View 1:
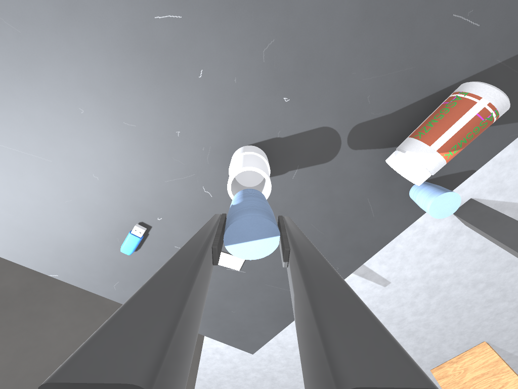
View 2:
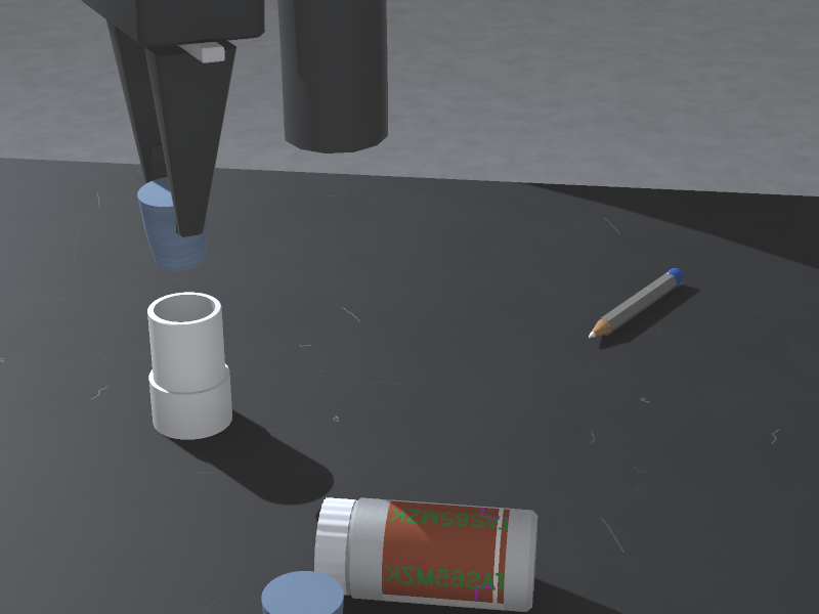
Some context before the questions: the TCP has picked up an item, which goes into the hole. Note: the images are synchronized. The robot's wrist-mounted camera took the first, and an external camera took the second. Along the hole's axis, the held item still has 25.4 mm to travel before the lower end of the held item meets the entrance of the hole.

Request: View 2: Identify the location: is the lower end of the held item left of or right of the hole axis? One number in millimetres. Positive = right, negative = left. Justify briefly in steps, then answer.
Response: Leading end at (180, 258), hole at (184, 308)
Gap along the axis ≈ 25.4 mm
Pushed straight in, it lands at (184, 308)
Its miss has a component of 0.0 px right
Scale that way ≈ 2.18 px/mm
Offset = 0.0 / 2.18 = 0.0 mm
=> 0.0

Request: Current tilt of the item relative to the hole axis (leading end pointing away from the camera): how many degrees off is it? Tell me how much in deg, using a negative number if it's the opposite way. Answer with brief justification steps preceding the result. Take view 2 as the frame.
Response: If it were straight, the item would be seen about 65° from end-on
It's seen about 61° from end-on
Its tail end leans 65 - 61 = 4° towards the camera, so its leading end points away from the camera
=> 4

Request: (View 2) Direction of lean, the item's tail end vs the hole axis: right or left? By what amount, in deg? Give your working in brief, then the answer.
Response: Leading end at (180, 258)
20 mm back along its center line: (175, 219)
If it were straight, that would be at (177, 217)
The difference has a component of 2.7 px left
At about 2.25 px/mm, that's 2.7 / 2.25 = 1.2 mm
Its tail end leans asin(1.2 / 20) = 3° that way, so its leading end points right
=> Left, 3°
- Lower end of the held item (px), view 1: (249, 203)
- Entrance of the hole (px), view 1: (249, 188)
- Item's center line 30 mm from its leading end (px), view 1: (251, 234)
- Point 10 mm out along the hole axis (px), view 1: (249, 193)
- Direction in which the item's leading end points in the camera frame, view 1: [-0.08, -0.51, 0.86]
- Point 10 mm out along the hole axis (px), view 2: (183, 288)
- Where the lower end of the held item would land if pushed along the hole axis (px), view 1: (249, 188)
